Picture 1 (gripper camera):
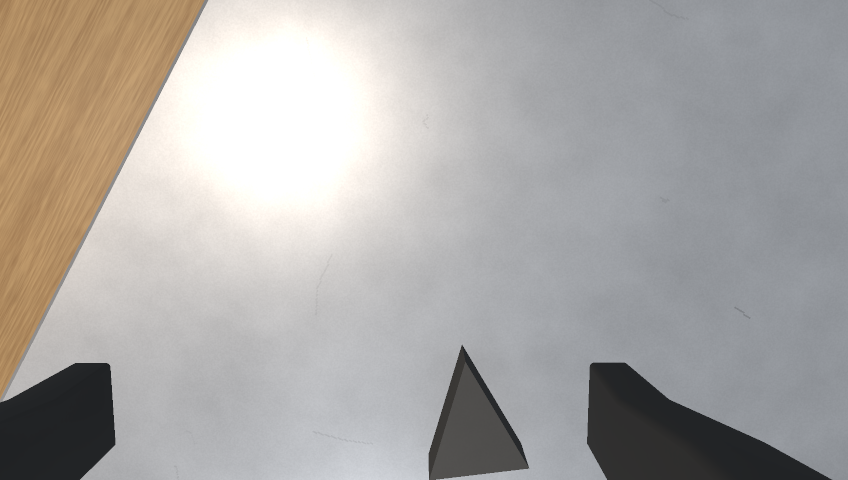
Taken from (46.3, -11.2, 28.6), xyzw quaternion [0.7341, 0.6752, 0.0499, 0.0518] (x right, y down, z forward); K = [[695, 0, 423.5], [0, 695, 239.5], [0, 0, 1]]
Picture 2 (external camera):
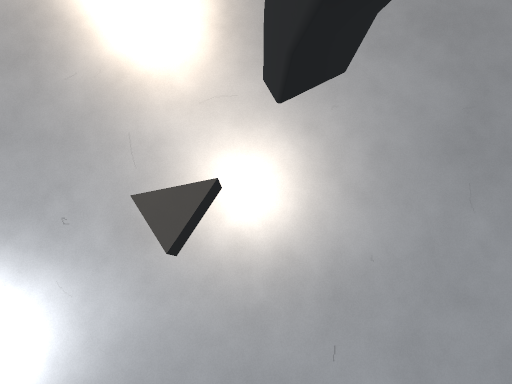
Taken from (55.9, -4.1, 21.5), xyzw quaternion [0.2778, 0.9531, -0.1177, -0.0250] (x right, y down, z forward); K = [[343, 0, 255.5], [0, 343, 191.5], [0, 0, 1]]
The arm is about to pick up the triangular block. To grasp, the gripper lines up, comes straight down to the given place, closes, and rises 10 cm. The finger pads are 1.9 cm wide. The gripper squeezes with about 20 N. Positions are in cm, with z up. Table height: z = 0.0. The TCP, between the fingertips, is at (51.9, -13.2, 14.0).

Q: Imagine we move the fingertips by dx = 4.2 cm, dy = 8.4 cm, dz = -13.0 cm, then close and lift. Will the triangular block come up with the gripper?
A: No
